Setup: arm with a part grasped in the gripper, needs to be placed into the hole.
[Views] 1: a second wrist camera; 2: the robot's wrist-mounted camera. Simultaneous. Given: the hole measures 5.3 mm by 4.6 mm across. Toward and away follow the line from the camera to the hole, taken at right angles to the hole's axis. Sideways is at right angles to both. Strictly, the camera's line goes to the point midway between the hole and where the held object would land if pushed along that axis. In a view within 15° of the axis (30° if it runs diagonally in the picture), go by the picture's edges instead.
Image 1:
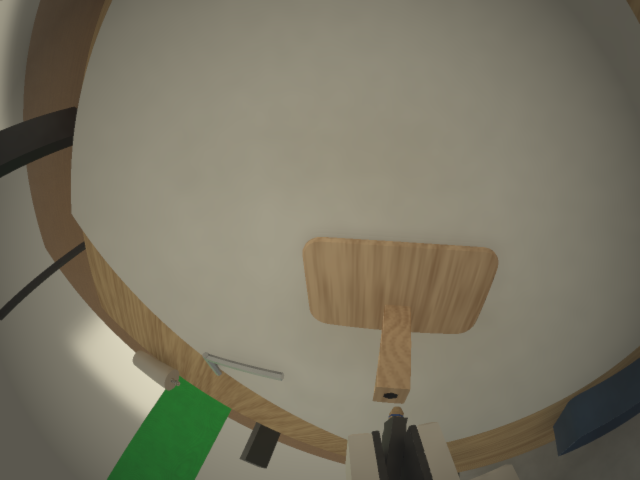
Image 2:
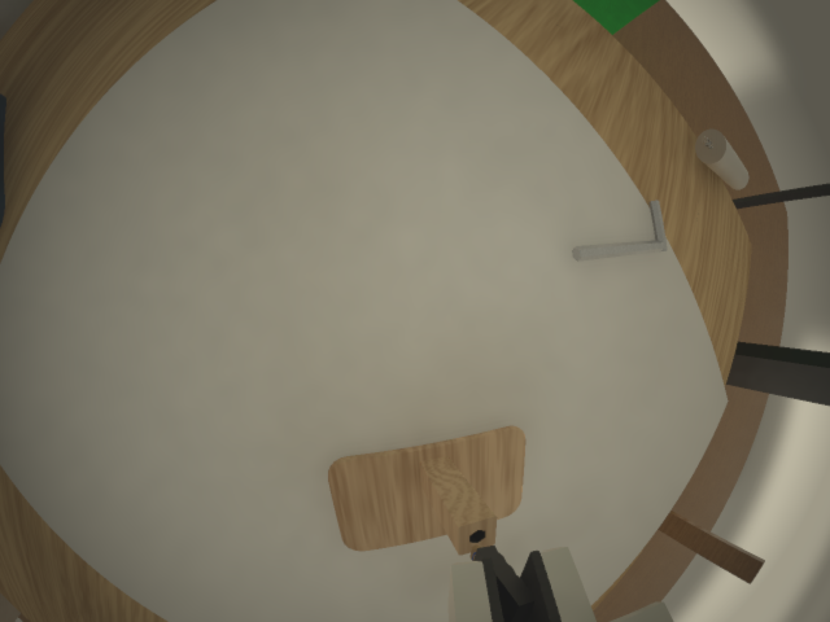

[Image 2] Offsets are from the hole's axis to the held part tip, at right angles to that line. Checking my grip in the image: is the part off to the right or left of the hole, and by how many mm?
Left, 2 mm
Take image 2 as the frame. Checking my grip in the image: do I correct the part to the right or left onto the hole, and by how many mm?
Right, 2 mm
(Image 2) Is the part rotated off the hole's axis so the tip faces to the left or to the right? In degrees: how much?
1° left
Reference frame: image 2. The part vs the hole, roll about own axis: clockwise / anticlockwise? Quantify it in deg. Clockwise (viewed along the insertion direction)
Unclear from this view: probably between 21° clockwise and 8° anticlockwise. A closer look or another angle would help.
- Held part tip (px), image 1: [397, 407]
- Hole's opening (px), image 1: [390, 395]
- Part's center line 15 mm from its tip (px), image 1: [391, 450]
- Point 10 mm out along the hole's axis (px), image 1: [387, 422]
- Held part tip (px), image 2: [475, 548]
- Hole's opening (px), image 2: [477, 536]
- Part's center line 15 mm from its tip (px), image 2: [500, 584]
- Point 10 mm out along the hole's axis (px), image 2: [493, 559]
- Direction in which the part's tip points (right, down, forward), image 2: [-0.25, 0.00, 0.97]
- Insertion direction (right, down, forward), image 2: [-0.25, -0.04, 0.97]
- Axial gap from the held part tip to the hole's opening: 4 mm
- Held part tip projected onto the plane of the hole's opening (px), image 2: [469, 538]
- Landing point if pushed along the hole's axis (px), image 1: [398, 396]
